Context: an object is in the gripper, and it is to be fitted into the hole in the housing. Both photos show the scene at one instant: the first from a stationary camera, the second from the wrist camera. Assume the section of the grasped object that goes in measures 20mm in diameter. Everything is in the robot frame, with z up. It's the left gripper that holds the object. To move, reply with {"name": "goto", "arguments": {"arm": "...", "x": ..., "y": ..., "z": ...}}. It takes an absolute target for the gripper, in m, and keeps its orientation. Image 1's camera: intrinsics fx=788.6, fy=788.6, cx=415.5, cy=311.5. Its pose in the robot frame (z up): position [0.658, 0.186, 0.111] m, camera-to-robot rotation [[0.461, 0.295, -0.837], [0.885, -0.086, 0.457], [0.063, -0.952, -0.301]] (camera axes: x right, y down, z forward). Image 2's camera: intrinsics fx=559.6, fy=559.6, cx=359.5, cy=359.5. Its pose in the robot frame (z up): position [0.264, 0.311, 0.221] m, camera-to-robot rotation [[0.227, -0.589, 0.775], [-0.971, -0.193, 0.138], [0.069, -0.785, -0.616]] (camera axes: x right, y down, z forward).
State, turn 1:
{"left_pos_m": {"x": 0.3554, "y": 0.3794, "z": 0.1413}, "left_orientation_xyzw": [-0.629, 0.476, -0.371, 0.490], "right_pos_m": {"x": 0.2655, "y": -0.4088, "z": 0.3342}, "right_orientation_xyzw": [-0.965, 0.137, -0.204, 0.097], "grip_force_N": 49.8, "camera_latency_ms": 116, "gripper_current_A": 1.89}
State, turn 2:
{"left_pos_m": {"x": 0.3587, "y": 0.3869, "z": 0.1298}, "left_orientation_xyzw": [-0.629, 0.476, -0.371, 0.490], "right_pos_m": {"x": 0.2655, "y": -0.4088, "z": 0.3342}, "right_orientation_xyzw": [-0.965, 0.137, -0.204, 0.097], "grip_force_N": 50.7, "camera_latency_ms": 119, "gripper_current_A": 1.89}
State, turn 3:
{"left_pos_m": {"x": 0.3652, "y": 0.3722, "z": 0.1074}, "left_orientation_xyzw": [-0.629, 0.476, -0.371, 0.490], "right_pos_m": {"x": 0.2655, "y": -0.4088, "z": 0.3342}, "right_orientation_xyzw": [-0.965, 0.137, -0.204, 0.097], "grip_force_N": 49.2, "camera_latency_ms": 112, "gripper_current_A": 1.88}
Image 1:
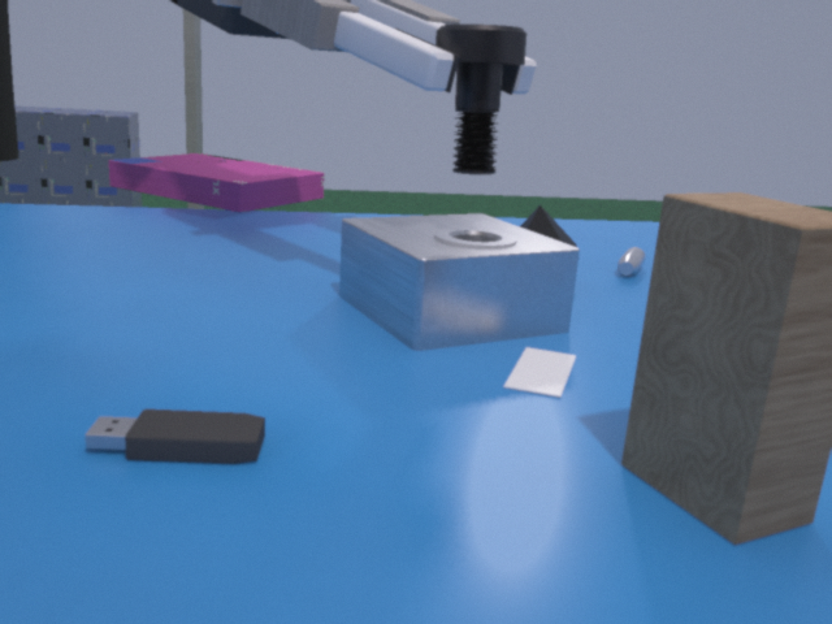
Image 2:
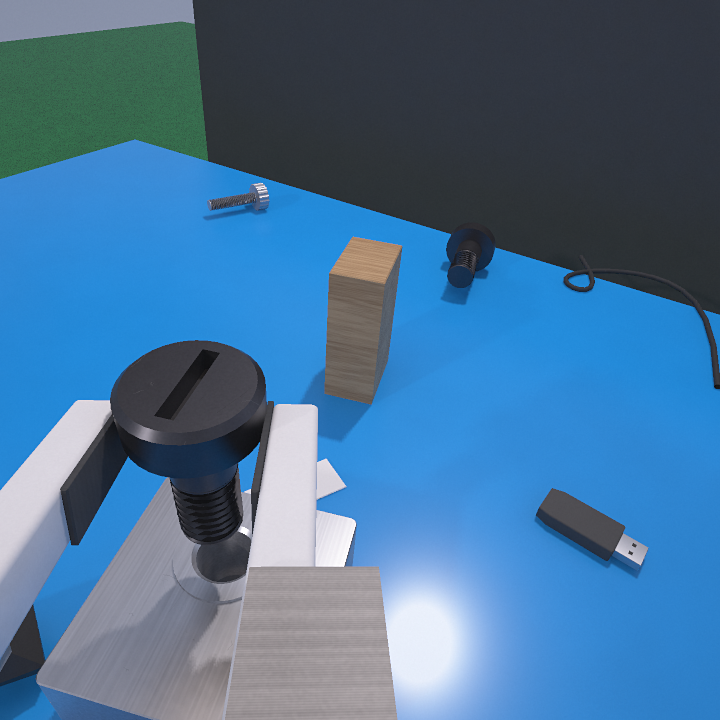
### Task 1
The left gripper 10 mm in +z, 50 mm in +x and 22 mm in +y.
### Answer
{"name": "goto", "arguments": {"arm": "left", "x": 0.4152, "y": 0.3942, "z": 0.1174}}
